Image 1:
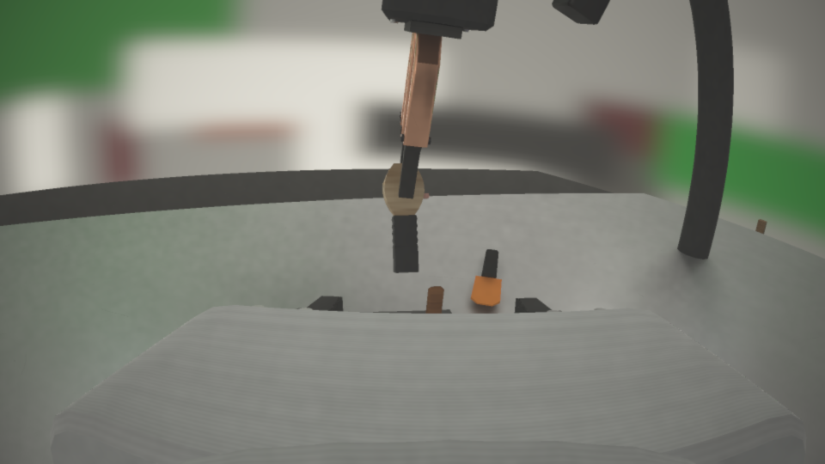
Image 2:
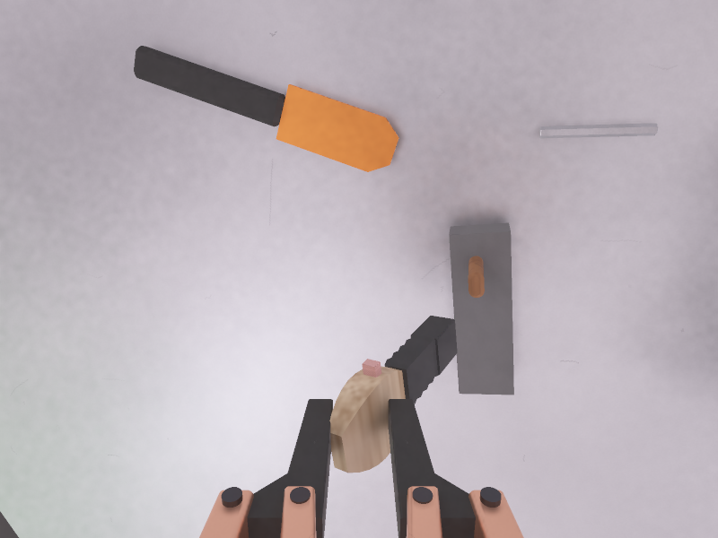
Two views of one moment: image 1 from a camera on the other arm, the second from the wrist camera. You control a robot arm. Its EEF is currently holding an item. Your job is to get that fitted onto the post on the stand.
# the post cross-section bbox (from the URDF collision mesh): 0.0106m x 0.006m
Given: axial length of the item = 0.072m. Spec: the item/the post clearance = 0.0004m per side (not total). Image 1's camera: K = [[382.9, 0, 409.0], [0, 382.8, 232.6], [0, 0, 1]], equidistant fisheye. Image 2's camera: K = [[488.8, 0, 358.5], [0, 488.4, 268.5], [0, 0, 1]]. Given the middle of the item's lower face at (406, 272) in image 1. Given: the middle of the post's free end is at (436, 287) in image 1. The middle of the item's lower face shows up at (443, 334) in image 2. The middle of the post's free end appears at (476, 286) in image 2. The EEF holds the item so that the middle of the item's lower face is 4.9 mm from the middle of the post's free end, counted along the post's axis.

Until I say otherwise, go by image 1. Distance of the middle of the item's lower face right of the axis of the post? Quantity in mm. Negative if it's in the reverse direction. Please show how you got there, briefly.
Leading end at (406, 272), post at (436, 287)
Gap along the axis ≈ 4.9 mm
Pushed straight on, it lands at (405, 279)
Its miss has a component of 31.5 px left
Scale that way ≈ 1.54 px/mm
Offset = 31.5 / 1.54 = 20.5 mm
=> -20.5
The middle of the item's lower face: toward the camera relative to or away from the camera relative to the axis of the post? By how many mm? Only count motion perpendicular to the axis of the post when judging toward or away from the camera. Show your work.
Image 1: leading end at (406, 272), post at (436, 287)
Image 2: leading end at (443, 334), post at (476, 286)
Let g be the gap along the axis, d the offset away from image 1's camera, and s the offset to the right in image 1
s ≈ -20.4 mm
In image 1 it looks 7.7 mm out along the axis: 0.9 g + 0.43 d + 0.02 s = 7.7
In image 2 it looks -12.6 mm across the axis (right is positive): -0.98 d + 0.2 s = -12.6
Solving: g = 4.9 mm, d = 8.7 mm
=> 8.7 mm away
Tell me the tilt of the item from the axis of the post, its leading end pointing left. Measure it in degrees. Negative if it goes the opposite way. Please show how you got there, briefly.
Leading end at (406, 272)
30 mm back along its center line: (404, 226)
If it were straight, that would be at (409, 228)
The difference has a component of 5.5 px left
At about 1.56 px/mm, that's 5.5 / 1.56 = 3.5 mm
Its tail end leans asin(3.5 / 30) = 7° that way, so its leading end points right
=> -7
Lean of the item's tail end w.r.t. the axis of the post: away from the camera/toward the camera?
Away
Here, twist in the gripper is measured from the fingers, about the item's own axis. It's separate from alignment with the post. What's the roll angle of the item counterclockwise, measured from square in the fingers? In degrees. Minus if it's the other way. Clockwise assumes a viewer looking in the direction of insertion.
9
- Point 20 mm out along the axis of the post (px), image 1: (439, 258)
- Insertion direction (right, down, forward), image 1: [-0.07, 0.95, 0.31]
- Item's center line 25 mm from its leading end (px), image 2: (414, 367)
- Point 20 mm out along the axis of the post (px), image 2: (476, 308)
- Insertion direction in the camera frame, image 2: [0.22, -0.34, 0.91]
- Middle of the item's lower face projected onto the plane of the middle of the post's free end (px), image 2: (444, 328)
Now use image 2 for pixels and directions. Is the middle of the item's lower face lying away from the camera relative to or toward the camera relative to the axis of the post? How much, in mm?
19.1 mm away
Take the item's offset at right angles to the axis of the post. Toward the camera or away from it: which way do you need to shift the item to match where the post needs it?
Toward
